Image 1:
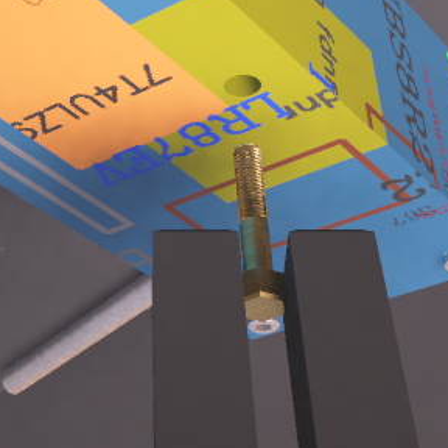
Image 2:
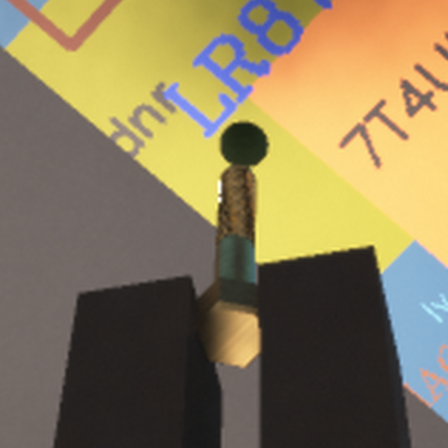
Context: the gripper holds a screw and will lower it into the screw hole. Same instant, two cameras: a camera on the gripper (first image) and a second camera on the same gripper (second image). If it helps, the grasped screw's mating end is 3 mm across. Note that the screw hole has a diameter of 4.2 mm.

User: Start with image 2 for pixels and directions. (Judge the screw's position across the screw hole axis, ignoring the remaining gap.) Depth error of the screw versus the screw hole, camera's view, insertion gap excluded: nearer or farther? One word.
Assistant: nearer
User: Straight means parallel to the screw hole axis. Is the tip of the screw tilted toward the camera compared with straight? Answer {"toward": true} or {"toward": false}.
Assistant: {"toward": true}
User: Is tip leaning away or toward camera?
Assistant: toward
